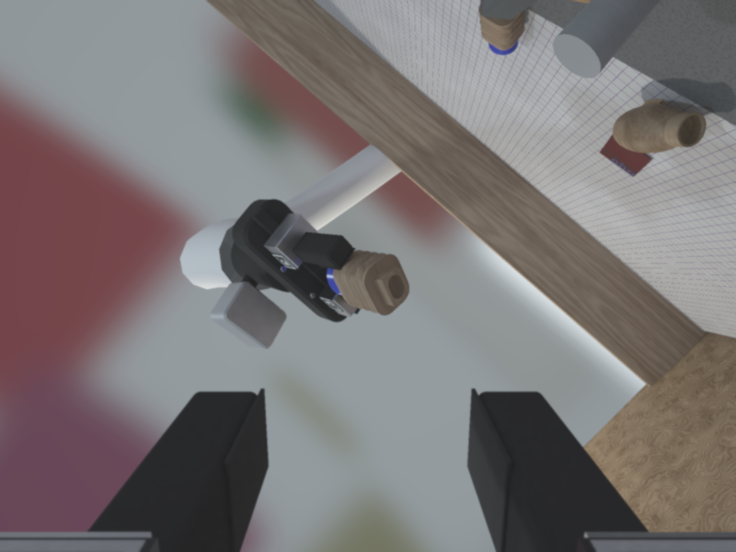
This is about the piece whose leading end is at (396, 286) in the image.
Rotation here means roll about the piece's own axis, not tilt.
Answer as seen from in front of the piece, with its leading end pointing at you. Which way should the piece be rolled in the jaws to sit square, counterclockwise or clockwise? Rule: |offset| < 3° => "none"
counterclockwise
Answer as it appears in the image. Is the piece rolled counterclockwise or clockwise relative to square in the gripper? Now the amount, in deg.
clockwise, 17°
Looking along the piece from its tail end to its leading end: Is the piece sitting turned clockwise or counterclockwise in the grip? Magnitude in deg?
counterclockwise, 17°
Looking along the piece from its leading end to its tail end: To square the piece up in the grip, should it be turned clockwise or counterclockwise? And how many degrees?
counterclockwise, 17°
